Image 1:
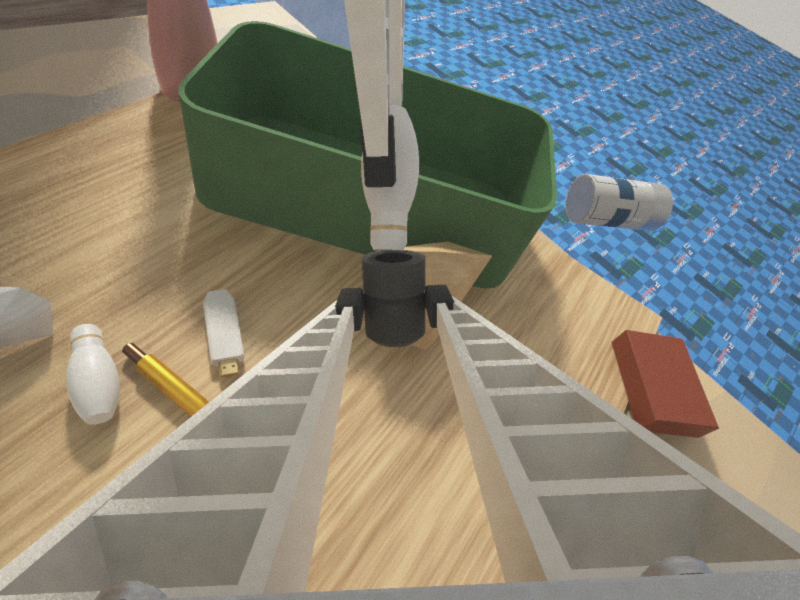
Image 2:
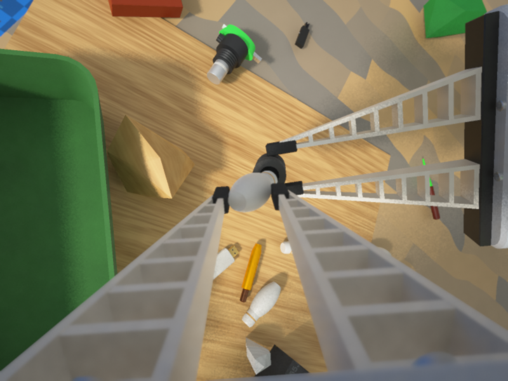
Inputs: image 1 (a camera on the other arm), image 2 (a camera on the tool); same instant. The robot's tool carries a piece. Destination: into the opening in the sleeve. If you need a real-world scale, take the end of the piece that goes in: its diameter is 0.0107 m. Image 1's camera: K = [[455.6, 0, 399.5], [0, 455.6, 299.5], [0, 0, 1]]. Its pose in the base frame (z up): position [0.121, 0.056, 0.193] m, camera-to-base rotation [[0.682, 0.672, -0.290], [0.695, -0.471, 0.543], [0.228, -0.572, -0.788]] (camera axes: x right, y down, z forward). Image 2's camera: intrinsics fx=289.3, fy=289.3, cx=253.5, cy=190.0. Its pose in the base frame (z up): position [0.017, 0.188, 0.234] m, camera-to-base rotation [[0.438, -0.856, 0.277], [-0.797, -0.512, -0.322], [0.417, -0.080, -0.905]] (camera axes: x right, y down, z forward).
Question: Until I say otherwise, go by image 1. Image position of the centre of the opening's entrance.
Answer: (393,257)
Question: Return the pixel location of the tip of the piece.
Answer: (388,250)
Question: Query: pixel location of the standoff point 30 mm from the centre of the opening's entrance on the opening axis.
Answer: (390,151)
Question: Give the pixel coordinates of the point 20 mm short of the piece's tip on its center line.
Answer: (389,181)
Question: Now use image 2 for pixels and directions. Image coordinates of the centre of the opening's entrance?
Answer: (269,176)
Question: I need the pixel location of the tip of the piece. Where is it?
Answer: (269,179)
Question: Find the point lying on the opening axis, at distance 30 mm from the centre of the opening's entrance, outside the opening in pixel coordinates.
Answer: (266,191)
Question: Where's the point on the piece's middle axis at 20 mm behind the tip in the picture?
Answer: (255,189)
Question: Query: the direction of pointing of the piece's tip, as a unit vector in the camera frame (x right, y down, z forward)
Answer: [0.38, -0.26, 0.89]
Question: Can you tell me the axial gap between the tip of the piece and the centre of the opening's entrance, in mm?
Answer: 2.2
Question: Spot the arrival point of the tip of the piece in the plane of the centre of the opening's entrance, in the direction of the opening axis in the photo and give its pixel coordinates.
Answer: (269,178)
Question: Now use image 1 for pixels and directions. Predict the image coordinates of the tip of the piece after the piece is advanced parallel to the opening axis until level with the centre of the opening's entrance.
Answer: (388,257)
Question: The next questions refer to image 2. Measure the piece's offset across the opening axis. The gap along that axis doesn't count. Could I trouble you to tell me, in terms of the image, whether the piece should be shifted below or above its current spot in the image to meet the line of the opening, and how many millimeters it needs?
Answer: Above, 1.5 mm
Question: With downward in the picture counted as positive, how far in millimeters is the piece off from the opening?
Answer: +1.5 mm
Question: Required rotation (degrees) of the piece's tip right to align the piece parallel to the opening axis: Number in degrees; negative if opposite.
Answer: -17.5
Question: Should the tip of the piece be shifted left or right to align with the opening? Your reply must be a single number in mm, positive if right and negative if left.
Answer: -0.1
